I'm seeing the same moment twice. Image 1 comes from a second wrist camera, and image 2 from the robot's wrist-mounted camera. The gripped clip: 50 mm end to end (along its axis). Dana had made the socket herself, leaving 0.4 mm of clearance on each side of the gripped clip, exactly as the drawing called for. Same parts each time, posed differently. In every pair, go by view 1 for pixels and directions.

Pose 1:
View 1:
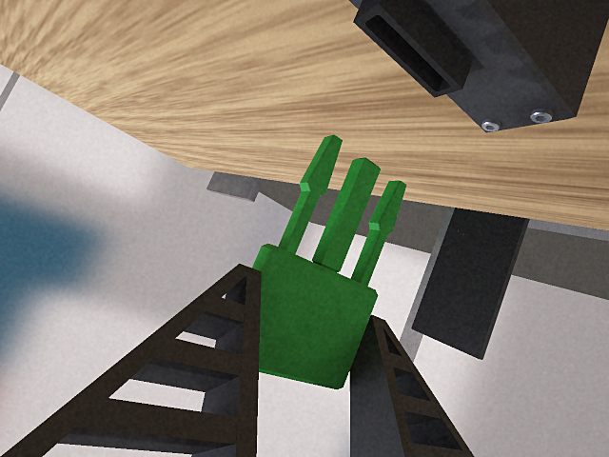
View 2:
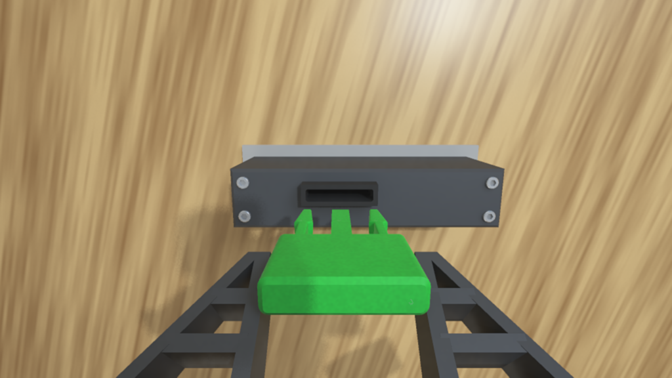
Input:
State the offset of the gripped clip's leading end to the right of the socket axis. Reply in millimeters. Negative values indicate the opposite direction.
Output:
0
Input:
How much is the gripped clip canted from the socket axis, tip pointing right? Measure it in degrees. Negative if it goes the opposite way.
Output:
0
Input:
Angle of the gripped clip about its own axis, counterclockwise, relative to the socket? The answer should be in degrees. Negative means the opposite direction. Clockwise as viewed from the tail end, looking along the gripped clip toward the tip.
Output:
0
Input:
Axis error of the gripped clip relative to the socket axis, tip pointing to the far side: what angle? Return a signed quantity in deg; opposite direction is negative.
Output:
0
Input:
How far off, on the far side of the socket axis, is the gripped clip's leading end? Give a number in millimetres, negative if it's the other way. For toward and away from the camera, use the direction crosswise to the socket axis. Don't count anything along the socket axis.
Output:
0
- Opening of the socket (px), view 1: (410, 56)
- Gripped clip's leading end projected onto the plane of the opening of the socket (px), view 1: (410, 56)

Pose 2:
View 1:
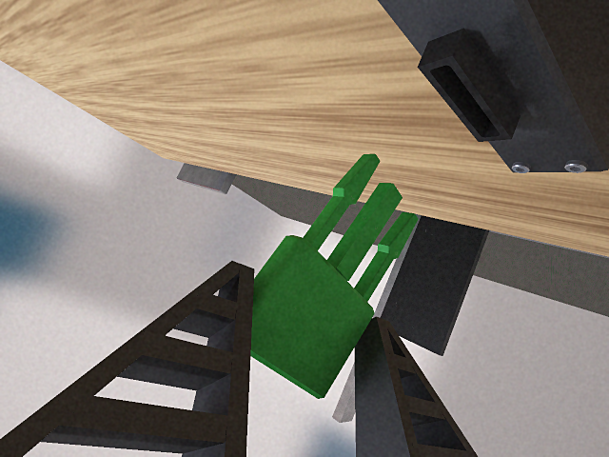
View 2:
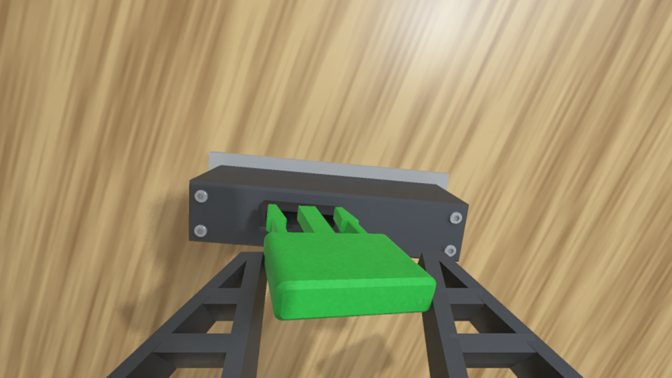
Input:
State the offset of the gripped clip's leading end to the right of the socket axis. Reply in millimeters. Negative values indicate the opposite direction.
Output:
-9
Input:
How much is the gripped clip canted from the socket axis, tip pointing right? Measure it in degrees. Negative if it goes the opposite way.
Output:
9
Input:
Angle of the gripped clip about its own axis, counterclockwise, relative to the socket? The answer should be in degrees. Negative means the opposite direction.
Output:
-1
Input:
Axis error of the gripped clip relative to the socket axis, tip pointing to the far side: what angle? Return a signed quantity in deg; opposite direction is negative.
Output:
11
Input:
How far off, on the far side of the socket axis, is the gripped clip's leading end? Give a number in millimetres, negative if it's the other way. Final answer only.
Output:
5
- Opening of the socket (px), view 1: (467, 105)
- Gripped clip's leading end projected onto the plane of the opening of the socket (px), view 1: (426, 105)

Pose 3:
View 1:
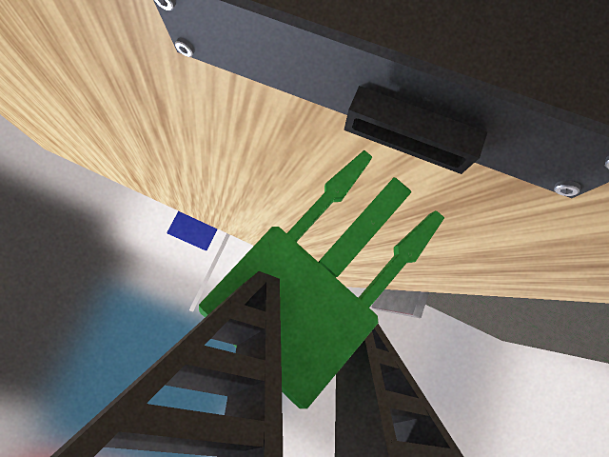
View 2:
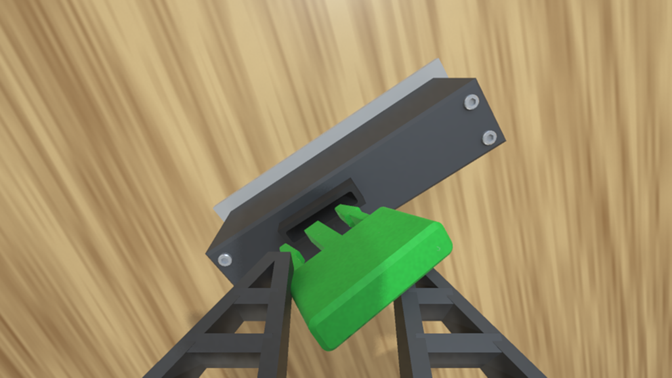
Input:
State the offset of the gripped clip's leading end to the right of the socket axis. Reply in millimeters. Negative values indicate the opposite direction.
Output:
2
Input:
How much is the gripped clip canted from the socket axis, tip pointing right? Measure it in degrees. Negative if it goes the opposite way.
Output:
20
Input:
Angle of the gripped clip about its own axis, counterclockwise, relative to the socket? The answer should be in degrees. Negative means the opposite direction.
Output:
-3
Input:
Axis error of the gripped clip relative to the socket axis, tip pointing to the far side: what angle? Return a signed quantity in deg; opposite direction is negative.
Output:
0
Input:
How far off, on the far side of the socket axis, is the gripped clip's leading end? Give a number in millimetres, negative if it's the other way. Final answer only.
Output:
1
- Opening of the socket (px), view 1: (407, 143)
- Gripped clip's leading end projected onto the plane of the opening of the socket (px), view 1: (414, 149)
